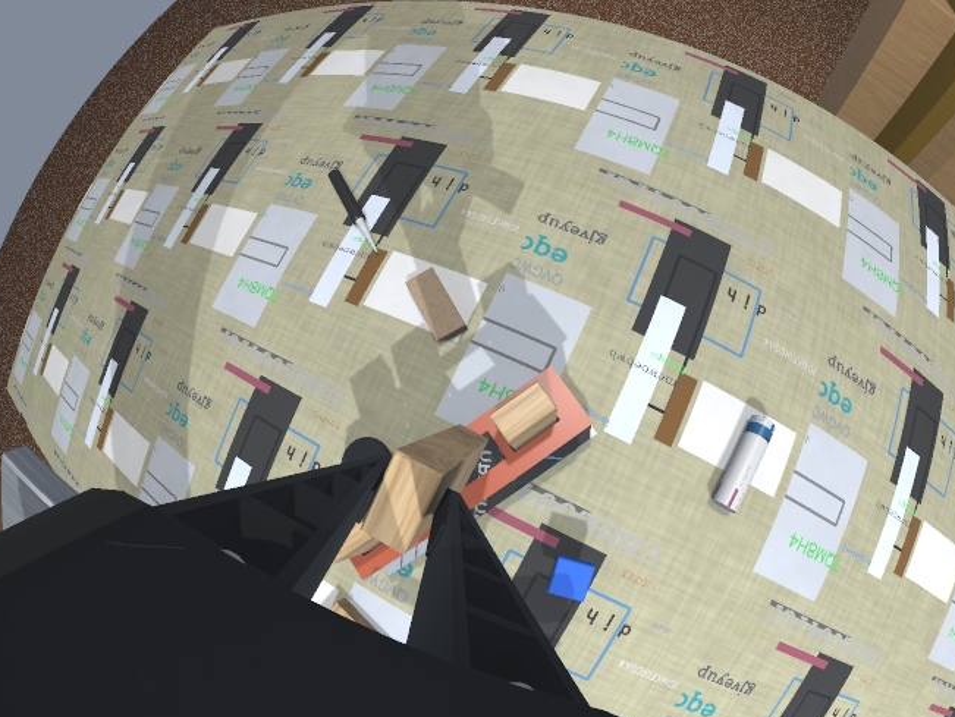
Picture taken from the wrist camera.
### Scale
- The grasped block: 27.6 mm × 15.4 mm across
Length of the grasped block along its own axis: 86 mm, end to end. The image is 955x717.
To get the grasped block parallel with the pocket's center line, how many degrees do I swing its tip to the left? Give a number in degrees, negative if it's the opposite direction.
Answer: +0.7
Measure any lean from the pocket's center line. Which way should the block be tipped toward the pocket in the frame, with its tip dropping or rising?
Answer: dropping
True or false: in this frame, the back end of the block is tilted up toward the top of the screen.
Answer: False
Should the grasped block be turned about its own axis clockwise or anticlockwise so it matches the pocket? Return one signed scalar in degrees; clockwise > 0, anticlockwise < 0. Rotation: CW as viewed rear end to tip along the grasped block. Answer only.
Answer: +26.7
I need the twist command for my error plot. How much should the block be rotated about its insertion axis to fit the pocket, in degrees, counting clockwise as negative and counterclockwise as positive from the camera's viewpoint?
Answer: -26.7°
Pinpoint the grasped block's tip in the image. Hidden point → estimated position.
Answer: [461, 457]
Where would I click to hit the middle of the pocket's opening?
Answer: [474, 460]
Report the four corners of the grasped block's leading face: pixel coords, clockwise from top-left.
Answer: [460, 425], [487, 439], [462, 487], [437, 473]
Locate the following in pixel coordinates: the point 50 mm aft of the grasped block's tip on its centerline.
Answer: [433, 478]
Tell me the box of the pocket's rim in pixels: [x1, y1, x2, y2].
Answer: [442, 430, 506, 490]
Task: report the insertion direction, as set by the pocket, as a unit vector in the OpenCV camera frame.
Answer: [0.18, 0.09, 0.98]
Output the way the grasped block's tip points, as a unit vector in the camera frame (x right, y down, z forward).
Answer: [0.18, -0.12, 0.98]
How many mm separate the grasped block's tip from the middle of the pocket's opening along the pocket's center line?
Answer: Can't tell exactly from nearly end-on: probably 13 to 38 mm. A side view would settle it.
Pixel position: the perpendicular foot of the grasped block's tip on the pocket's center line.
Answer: [462, 457]
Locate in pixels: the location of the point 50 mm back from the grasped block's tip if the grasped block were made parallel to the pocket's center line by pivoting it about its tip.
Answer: [434, 450]
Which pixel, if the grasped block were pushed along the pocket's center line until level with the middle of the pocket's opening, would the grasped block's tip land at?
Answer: [473, 460]
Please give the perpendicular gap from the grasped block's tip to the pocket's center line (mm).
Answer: 0 mm
